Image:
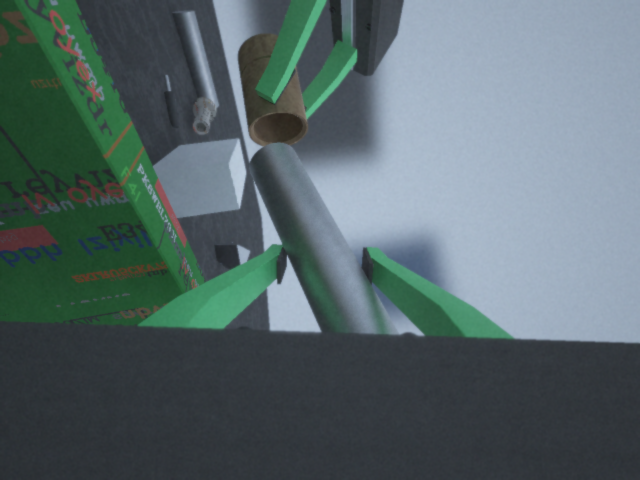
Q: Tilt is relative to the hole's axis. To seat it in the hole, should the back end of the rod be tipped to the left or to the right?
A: left
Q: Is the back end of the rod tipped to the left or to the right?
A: right
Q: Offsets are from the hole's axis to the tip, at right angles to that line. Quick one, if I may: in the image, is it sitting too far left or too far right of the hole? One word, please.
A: left
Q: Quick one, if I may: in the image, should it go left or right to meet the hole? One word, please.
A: right
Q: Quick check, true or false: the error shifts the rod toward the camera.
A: True
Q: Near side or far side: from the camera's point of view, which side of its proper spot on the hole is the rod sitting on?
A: Near side
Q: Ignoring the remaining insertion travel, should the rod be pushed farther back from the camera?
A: Yes.
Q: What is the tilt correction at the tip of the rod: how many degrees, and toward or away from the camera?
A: 16° toward the camera
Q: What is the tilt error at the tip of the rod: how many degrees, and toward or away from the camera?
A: 16° away from the camera
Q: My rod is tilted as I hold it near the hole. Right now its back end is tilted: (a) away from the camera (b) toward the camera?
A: b
